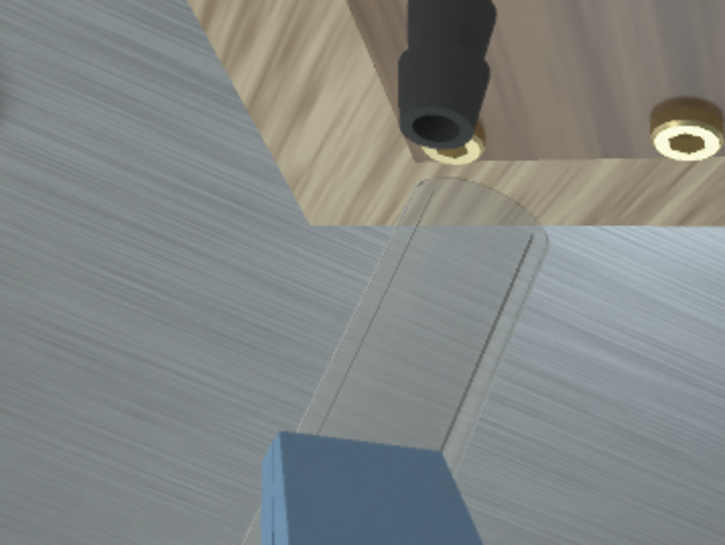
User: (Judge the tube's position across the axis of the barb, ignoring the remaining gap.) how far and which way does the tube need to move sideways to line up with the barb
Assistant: 3.9 mm left
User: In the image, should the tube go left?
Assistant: Yes
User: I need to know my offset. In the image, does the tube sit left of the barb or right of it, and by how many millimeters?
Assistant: Right of it, 3.9 mm
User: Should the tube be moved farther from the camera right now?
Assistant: Yes
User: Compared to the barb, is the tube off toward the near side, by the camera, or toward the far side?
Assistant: Toward the near side, 1.9 mm.
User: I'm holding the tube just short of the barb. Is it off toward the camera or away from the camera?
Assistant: It's off toward the camera.
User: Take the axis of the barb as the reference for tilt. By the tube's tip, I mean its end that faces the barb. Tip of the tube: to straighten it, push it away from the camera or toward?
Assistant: Away
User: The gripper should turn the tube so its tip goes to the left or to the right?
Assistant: So the tip goes to the left.
